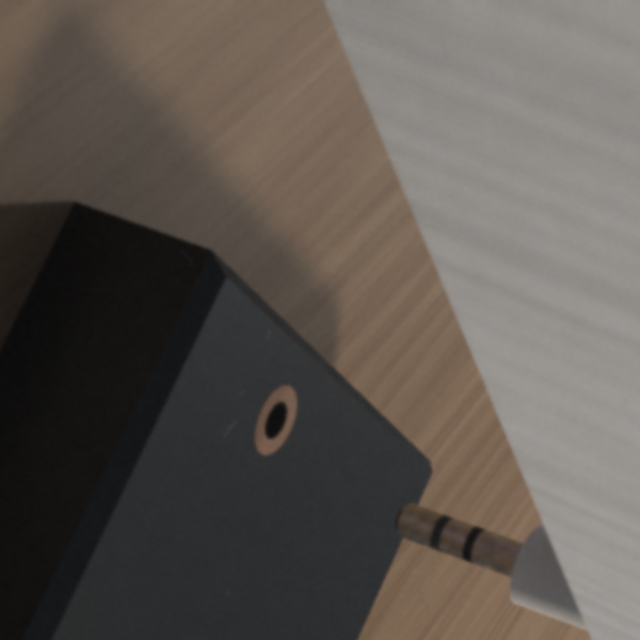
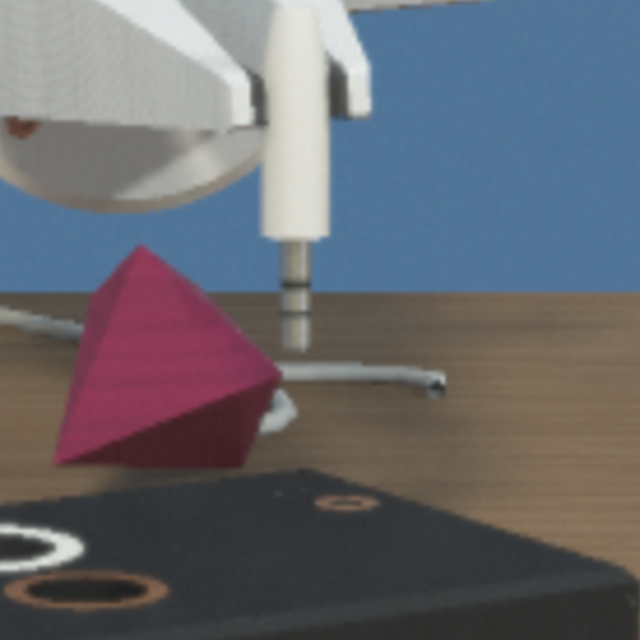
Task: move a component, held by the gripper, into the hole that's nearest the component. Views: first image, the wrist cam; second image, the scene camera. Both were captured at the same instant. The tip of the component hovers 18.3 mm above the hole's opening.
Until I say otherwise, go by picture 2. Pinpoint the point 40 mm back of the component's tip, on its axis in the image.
[295, 16]
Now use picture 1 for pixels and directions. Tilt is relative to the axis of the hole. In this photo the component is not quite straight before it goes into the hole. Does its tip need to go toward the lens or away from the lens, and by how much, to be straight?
Toward the lens, 2°
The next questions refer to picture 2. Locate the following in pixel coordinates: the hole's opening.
[345, 503]
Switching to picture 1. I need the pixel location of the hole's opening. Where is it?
[275, 420]
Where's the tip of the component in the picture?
[401, 518]
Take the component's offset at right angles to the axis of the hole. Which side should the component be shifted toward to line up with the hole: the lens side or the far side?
the far side
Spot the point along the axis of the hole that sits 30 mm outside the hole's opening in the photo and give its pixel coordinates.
[536, 519]
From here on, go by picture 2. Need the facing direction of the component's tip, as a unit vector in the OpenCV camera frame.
[0.00, 0.99, 0.11]
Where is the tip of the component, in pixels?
[295, 351]
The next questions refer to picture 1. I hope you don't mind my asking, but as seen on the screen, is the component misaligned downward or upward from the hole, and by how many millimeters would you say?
Downward, 4.7 mm
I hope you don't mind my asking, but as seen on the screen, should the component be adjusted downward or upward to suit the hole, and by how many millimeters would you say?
Upward, 4.7 mm
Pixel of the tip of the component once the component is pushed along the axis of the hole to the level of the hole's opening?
[241, 456]
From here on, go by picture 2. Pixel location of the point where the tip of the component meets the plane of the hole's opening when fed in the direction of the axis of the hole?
[294, 502]
